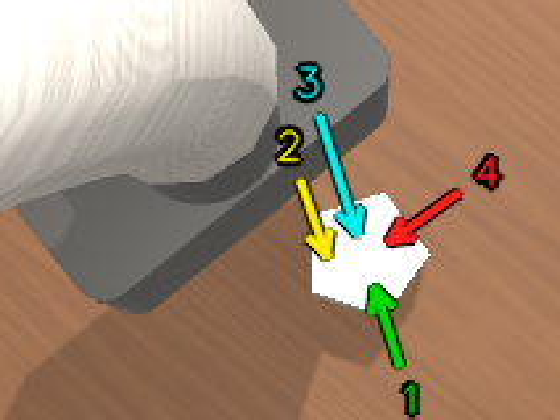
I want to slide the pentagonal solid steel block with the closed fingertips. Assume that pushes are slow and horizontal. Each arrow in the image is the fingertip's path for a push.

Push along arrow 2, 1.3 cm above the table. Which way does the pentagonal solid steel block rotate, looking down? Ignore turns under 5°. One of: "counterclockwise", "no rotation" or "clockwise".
counterclockwise
